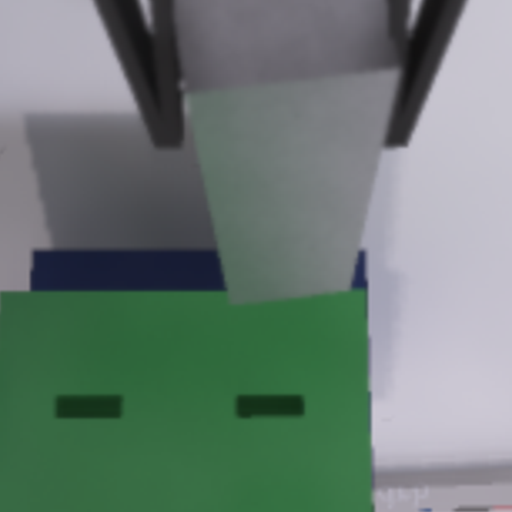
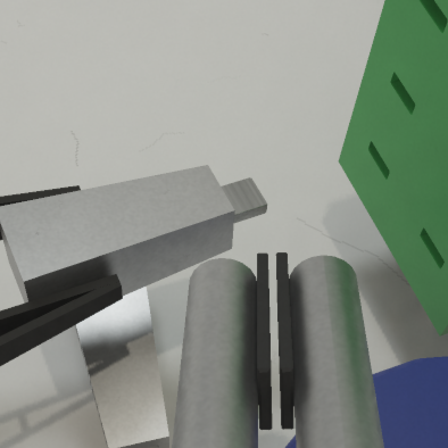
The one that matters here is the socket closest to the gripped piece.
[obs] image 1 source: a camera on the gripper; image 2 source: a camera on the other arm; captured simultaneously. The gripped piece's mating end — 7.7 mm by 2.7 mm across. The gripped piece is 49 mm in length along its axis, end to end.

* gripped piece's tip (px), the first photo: (282, 288)
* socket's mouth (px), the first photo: (269, 405)
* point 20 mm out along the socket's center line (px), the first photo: (268, 322)
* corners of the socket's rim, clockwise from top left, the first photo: (236, 394), (303, 394), (303, 417), (236, 417)
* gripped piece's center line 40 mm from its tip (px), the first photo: (279, 63)
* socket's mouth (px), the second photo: (378, 160)
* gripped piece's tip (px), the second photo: (258, 194)
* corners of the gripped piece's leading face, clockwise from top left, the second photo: (251, 176), (268, 204), (267, 213), (250, 185)
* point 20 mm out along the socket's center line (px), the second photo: (289, 190)
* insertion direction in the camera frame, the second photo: [0.91, -0.33, 0.25]
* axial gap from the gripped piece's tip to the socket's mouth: 25.8 mm
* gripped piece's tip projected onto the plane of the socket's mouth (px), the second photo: (374, 156)
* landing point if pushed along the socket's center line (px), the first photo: (283, 400)
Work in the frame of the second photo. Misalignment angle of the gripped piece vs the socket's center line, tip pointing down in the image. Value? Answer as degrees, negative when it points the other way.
1
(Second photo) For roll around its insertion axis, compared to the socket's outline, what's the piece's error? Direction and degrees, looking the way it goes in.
Counterclockwise 8°
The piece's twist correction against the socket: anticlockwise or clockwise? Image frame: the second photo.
The twist correction is clockwise.
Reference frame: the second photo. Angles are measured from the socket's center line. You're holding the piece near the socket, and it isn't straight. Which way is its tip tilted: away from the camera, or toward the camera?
away
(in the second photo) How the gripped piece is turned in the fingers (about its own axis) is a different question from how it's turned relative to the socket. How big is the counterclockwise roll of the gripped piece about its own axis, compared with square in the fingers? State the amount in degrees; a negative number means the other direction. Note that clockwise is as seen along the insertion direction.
8
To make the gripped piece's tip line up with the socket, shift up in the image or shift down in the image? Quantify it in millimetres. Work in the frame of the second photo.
down, 1.0 mm
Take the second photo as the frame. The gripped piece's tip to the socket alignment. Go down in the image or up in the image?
down
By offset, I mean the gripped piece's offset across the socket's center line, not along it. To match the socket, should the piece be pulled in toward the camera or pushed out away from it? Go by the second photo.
Pulled in
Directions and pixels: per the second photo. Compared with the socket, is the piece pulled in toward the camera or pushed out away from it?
Pushed out
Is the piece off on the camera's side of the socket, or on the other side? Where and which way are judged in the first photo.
the other side
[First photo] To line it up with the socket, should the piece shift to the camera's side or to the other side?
the camera's side
